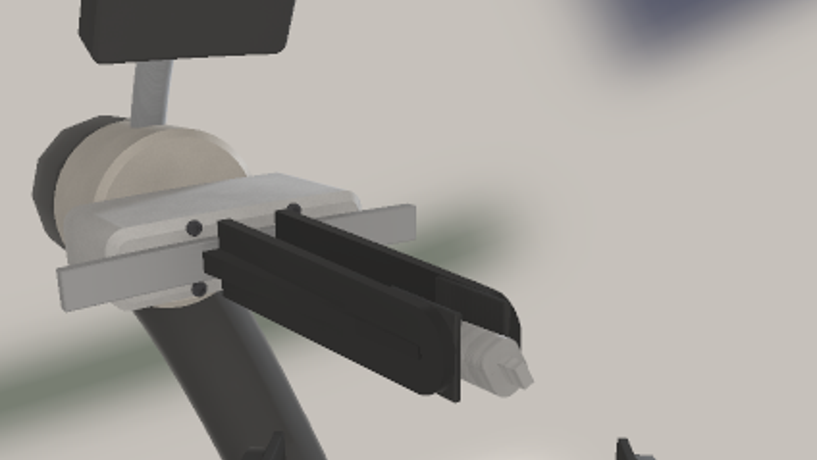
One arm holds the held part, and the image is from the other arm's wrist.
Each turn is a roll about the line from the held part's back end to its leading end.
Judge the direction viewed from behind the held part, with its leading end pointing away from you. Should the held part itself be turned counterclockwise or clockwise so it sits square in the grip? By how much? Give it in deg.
28 degrees counterclockwise
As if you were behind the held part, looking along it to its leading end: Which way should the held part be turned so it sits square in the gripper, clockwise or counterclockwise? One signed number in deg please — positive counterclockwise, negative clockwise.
28
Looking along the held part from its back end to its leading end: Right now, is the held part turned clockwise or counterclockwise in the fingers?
clockwise
